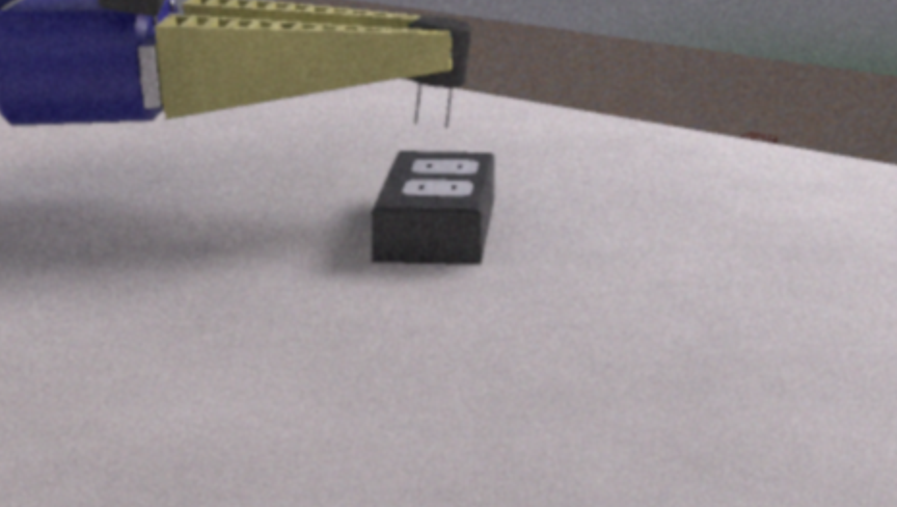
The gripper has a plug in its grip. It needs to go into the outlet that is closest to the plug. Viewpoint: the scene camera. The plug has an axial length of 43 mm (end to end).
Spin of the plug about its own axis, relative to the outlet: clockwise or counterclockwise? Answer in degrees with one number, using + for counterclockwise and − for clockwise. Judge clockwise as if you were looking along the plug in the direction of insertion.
3
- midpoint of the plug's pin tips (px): [431, 124]
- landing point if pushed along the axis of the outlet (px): [431, 161]
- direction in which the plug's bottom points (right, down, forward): [-0.12, 0.93, 0.33]
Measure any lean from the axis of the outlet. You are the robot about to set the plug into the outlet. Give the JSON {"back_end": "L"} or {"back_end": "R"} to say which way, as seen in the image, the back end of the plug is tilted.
{"back_end": "R"}
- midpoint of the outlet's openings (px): [444, 166]
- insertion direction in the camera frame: [-0.01, 0.94, 0.33]
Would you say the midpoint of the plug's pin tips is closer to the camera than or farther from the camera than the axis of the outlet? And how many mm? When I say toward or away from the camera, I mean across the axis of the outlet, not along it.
Hard to tell from this view: probably between 1.0 mm closer and 13.0 mm farther. A closer look or another angle would help.
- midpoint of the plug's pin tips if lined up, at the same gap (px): [444, 128]
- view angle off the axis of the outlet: 75°
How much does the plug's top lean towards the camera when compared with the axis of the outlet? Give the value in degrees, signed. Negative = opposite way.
1
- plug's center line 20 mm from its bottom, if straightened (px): [430, 76]
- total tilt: 7°
